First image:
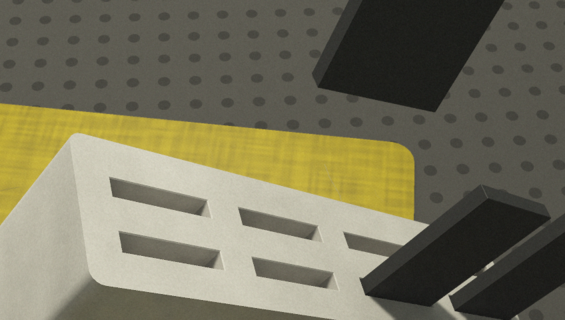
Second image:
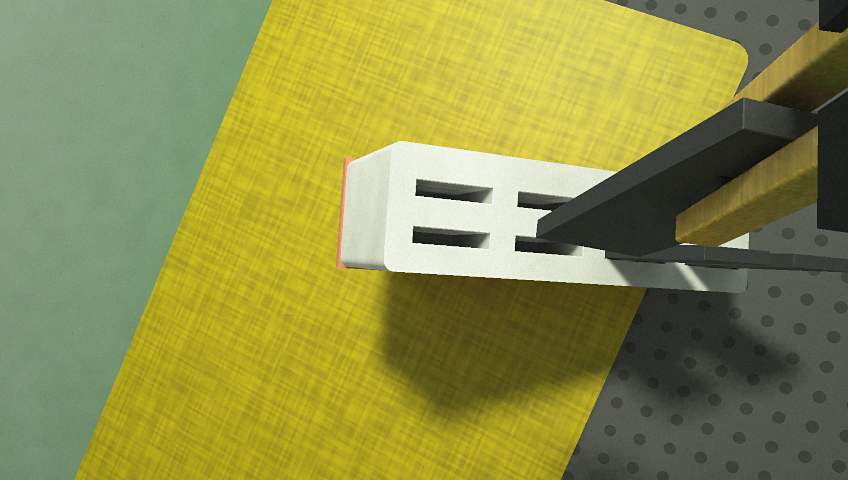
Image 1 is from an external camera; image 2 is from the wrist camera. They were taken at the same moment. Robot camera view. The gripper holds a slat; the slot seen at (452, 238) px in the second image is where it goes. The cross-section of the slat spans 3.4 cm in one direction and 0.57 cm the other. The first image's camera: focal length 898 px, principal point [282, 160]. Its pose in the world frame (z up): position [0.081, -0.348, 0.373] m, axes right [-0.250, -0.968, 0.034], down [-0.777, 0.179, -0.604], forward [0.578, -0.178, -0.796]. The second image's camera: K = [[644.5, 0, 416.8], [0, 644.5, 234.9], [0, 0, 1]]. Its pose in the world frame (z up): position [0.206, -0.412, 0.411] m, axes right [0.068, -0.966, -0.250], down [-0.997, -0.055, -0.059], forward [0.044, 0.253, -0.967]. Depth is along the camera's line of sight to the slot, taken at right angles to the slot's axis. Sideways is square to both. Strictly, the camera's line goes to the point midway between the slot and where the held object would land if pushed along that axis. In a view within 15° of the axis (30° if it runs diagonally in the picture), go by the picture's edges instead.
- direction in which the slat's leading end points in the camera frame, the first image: [-0.38, 0.74, 0.55]
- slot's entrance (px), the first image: [174, 251]
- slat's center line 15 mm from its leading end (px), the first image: [402, 45]
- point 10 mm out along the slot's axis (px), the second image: [463, 237]
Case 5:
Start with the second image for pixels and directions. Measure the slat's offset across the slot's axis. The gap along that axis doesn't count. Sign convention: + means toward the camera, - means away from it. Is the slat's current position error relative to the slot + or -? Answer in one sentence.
The error is -.
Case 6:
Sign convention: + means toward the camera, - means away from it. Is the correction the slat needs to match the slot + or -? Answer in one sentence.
The correction is +.
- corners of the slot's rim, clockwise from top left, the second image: [413, 226], [490, 233], [489, 249], [412, 242]
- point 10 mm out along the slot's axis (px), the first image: [193, 232]
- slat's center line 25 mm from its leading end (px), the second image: [628, 221]
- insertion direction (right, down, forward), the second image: [-0.38, 0.02, 0.93]
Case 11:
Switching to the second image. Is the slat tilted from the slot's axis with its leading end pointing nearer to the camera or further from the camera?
further
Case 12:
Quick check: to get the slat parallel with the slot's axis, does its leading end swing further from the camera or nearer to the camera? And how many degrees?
nearer, 11°
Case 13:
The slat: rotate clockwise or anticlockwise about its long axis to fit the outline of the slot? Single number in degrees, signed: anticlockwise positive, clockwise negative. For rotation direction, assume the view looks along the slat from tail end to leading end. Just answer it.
7
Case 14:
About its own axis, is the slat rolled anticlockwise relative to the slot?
no
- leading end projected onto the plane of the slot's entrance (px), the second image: [475, 240]
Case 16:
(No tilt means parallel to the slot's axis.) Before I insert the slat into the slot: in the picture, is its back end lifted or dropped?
Lifted
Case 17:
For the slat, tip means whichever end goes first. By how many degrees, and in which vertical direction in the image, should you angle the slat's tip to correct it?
10° up
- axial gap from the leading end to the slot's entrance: 76 mm
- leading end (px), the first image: [374, 93]
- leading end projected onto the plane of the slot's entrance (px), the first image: [203, 257]
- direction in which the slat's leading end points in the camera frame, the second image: [-0.18, 0.19, 0.97]
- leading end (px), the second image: [588, 238]
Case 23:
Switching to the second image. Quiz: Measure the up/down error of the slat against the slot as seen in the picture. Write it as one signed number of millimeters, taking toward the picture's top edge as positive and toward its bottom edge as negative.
-1 mm
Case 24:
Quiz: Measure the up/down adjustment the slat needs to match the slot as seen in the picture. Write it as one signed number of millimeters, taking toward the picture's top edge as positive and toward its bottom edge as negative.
+1 mm
